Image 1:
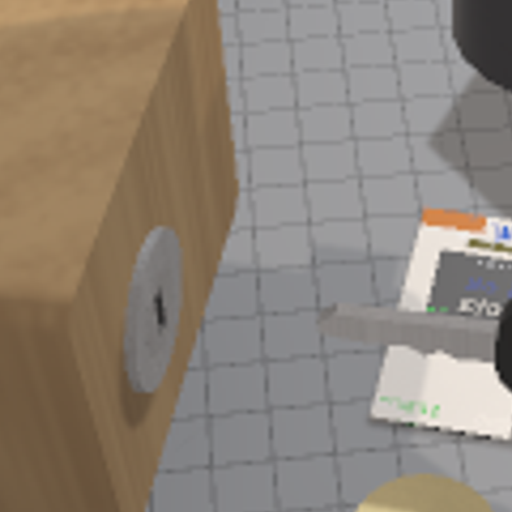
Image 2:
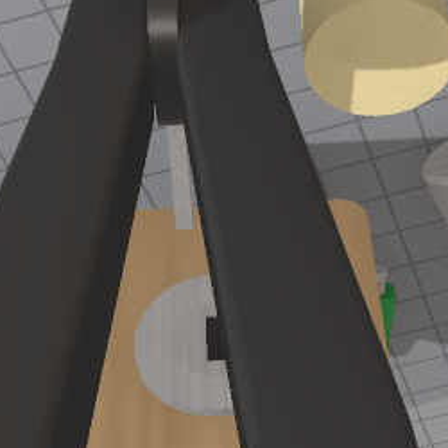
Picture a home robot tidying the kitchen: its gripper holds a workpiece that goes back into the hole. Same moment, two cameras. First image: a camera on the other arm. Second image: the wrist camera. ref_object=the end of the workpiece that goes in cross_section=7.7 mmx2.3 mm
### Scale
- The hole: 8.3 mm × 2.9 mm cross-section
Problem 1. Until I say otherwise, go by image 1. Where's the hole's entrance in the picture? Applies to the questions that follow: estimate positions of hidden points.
(159,311)
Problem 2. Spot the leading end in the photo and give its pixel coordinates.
(318,322)
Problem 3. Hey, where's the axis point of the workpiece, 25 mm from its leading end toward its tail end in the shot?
(483,341)
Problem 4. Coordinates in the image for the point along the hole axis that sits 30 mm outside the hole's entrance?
(355,335)
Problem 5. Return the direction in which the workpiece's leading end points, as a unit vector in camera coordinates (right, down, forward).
[-0.99, -0.13, 0.07]
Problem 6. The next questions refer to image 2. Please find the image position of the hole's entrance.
(215,338)
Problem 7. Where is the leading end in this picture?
(185,222)
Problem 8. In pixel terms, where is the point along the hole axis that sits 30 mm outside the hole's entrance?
(207,203)
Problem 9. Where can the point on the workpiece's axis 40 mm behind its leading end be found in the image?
(167,11)
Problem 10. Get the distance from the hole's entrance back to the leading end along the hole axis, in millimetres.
23.6 mm
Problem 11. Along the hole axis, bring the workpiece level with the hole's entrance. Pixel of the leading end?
(194,326)
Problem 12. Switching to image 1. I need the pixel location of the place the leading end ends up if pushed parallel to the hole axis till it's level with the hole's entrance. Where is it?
(167,304)
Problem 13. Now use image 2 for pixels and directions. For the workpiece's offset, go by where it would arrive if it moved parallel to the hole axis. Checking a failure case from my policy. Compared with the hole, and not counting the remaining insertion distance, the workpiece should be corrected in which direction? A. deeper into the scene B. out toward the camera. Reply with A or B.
B
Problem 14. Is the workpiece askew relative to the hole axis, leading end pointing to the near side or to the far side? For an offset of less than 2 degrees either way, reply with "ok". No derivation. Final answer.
ok
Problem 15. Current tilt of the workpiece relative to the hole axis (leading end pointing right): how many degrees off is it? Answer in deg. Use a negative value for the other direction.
0
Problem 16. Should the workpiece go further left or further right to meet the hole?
right
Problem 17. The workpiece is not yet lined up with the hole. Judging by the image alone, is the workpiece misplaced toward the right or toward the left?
Toward the left
